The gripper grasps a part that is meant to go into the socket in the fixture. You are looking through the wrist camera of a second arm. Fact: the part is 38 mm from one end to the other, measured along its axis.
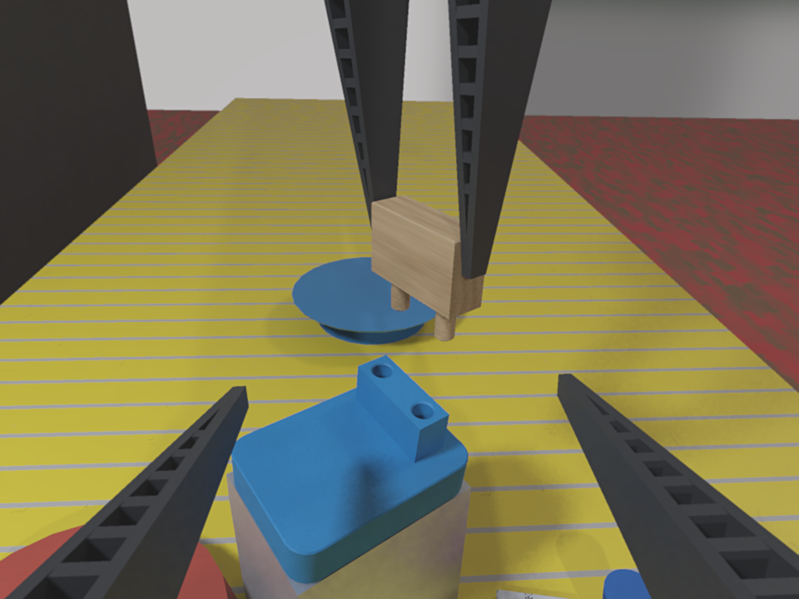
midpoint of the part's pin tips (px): (421, 321)
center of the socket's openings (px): (401, 389)
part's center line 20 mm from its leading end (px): (424, 269)
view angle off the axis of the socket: 47 deg
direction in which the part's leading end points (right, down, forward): [-0.03, 0.88, 0.48]
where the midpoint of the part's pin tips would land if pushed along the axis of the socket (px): (413, 374)
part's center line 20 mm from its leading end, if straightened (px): (428, 271)
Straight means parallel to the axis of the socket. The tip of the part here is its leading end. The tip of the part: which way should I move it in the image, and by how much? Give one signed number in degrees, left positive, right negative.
5°
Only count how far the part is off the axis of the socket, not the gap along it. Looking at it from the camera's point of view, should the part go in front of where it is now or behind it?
front
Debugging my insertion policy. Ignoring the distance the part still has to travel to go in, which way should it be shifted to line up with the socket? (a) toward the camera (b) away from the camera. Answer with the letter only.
a
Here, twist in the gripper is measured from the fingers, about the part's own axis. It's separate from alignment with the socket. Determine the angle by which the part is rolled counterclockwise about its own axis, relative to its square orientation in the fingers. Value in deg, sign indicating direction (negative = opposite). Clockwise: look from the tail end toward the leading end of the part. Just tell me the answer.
0
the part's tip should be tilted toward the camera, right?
no
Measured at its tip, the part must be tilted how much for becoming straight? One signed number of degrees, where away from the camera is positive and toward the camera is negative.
+4°
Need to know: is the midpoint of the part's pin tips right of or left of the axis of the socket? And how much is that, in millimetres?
3.5 mm right
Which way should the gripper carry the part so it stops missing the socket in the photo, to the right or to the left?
It should carry it to the left.
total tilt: 6 deg
